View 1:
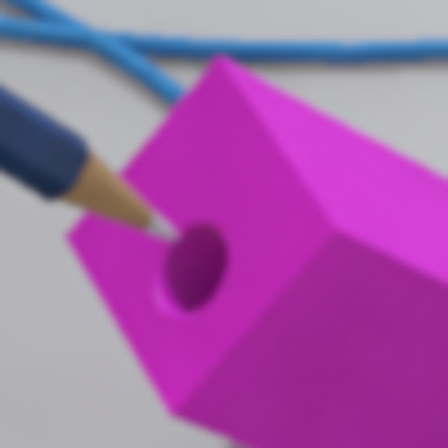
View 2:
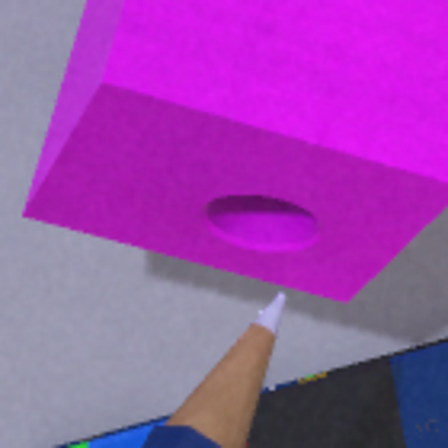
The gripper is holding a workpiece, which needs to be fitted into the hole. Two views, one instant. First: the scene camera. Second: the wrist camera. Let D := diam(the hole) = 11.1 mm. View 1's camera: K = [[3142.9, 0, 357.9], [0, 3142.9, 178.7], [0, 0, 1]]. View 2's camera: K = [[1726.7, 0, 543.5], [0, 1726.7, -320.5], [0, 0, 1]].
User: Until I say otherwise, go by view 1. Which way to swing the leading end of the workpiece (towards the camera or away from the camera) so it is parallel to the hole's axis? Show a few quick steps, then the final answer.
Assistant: Leading end at (174, 237)
20 mm back along its center line: (39, 153)
If it were straight, that would be at (54, 182)
The difference has a component of 31.9 px away from the camera
At about 5.58 px/mm, that's 31.9 / 5.58 = 5.7 mm
Its rear end leans asin(5.7 / 20) = 17° that way, so its leading end points towards the camera
So: Away

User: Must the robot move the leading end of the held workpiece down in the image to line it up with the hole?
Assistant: Yes

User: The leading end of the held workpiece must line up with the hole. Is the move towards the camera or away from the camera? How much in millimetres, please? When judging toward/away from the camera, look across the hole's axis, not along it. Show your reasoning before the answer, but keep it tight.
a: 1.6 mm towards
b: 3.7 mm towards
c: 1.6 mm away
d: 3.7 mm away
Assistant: View 1: leading end at (174, 237), hole at (190, 268)
View 2: leading end at (282, 295), hole at (261, 224)
Let g be the gap along the axis, d the offset away from view 1's camera, and s the offset downward in view 1
s ≈ -2.6 mm
In view 1 it looks 3.3 mm out along the axis: 0.74 g + 0.67 d = 3.3
In view 2 it looks 3.2 mm across the axis (right is positive): -0.98 d + 0.17 s = 3.2
Solving: g = 7.8 mm, d = -3.7 mm
So: d

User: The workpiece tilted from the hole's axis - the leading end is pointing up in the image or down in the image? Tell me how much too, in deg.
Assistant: 7° down
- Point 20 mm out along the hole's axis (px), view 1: (74, 216)
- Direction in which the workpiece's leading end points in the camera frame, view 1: [0.74, 0.49, 0.46]
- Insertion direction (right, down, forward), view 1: [0.64, 0.32, 0.70]
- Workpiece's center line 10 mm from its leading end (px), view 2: (230, 392)
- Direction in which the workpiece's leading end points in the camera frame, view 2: [0.35, -0.59, 0.72]
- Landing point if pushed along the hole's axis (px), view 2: (297, 215)
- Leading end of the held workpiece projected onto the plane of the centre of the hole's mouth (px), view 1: (219, 257)

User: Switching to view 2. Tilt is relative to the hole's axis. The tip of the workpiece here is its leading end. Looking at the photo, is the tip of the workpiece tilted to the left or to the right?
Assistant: To the right.

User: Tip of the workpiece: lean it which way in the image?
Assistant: Left
